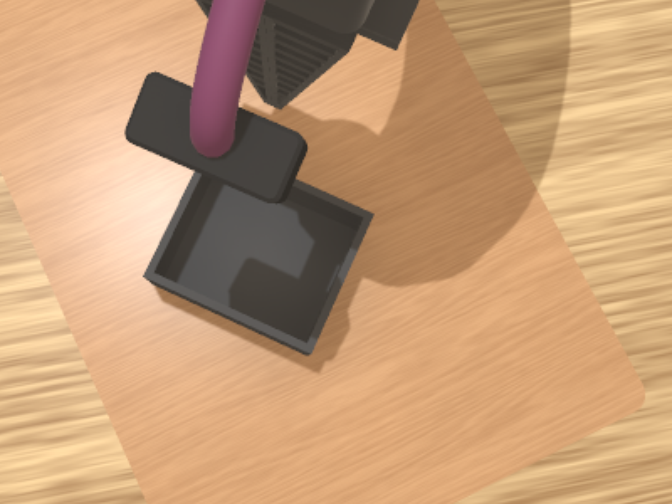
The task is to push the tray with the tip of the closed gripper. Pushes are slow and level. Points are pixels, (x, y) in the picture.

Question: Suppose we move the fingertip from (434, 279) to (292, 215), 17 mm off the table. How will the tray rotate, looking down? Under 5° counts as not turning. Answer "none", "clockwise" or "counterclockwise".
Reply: counterclockwise
